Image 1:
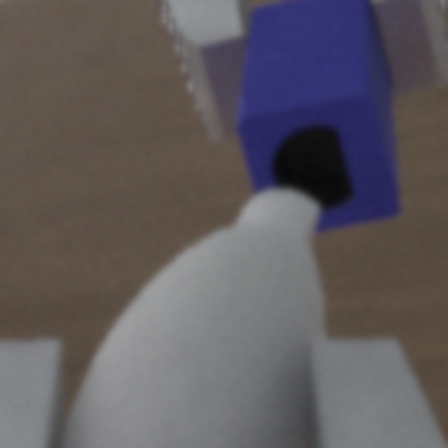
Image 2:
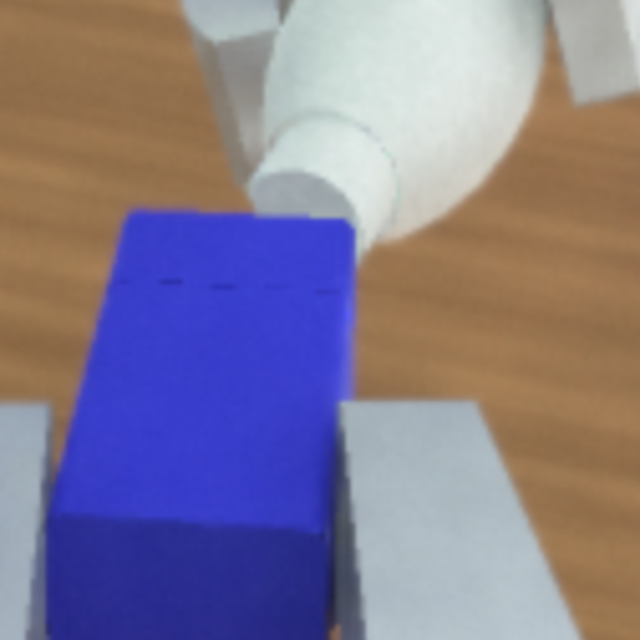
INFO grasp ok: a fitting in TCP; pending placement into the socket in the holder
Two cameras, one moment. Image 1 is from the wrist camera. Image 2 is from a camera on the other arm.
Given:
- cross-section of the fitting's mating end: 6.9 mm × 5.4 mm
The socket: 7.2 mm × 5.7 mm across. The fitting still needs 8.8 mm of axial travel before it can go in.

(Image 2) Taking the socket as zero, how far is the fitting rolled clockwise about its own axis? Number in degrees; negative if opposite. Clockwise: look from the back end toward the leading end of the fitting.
25
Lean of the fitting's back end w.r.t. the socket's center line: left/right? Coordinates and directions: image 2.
Right
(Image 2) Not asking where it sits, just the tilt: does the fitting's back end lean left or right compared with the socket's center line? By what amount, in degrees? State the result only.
14° right
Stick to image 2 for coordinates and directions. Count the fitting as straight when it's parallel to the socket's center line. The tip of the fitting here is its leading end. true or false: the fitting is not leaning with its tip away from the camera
false
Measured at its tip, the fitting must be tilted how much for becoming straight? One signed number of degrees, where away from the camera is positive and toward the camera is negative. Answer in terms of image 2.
-2°
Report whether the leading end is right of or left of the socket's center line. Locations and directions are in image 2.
Right
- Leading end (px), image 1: (287, 229)
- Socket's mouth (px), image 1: (318, 168)
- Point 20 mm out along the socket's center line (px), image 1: (315, 304)
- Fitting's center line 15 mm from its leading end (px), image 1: (227, 347)
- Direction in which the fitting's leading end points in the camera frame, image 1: [0.31, -0.36, 0.88]
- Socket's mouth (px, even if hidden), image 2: (239, 316)
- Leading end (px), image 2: (300, 228)
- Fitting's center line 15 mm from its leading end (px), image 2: (382, 101)
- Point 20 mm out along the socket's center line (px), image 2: (271, 125)
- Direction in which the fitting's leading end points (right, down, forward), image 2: [-0.33, 0.31, -0.89]
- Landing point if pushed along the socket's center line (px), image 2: (287, 320)
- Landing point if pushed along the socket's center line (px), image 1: (290, 175)
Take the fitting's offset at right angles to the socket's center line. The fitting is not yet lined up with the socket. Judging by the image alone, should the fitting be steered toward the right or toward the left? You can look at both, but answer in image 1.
Toward the right
